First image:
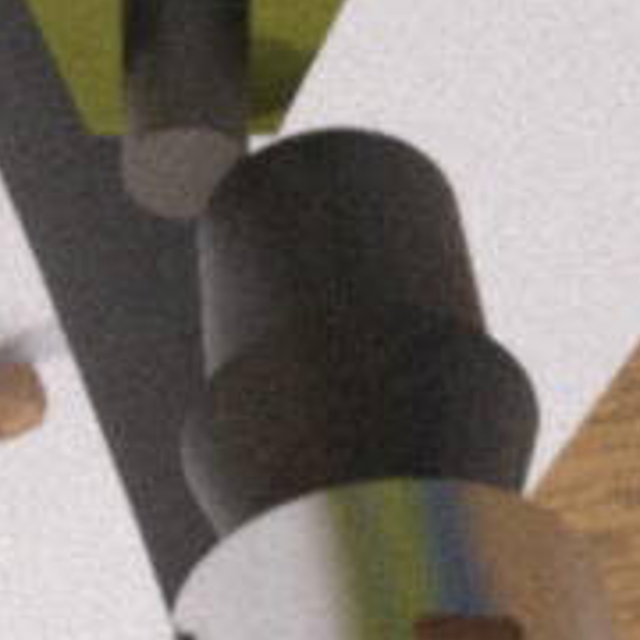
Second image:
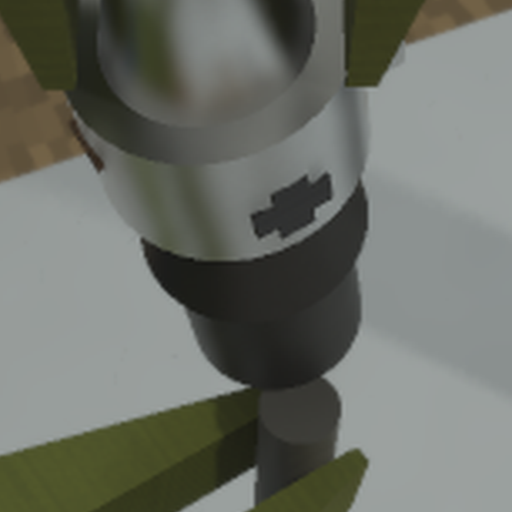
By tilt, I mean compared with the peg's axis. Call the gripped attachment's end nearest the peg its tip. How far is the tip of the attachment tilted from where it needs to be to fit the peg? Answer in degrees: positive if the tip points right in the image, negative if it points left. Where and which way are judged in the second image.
+8°
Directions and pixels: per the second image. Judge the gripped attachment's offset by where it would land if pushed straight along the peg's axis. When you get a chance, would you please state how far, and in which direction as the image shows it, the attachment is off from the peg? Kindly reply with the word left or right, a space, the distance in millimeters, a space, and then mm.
left 3 mm
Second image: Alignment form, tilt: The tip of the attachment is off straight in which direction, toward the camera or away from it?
The tip is off straight by 5° away from the camera.
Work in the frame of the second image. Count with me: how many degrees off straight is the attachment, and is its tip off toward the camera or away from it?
5 degrees, away from the camera.
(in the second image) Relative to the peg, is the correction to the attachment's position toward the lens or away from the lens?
Toward the lens
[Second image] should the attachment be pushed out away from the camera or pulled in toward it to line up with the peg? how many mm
pulled in toward the camera, 11 mm
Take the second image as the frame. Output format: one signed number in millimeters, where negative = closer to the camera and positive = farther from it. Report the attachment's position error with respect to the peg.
11
